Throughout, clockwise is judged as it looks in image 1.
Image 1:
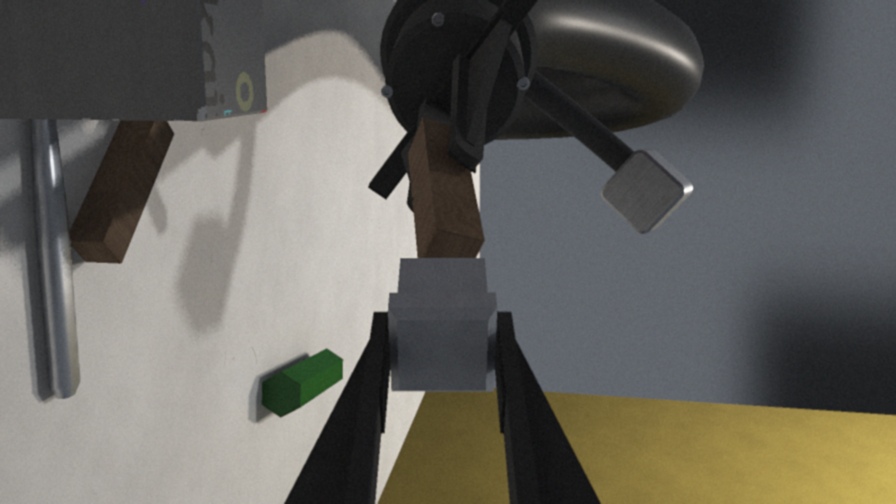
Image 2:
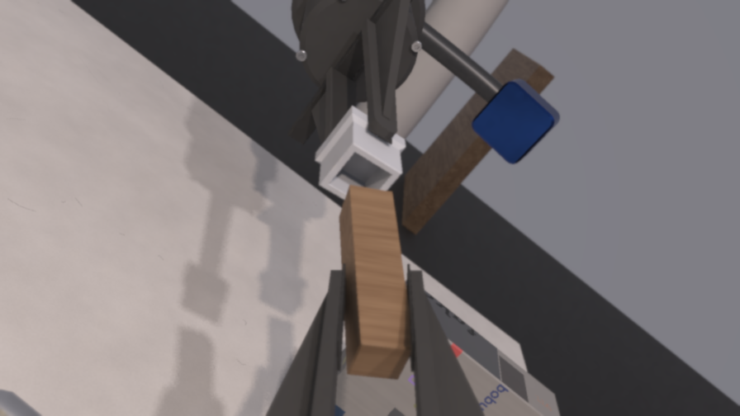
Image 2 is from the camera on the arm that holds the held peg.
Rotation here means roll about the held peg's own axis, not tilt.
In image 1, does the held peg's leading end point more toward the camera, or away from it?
toward

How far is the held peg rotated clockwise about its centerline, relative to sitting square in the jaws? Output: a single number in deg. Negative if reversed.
-16

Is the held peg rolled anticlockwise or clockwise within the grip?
anticlockwise
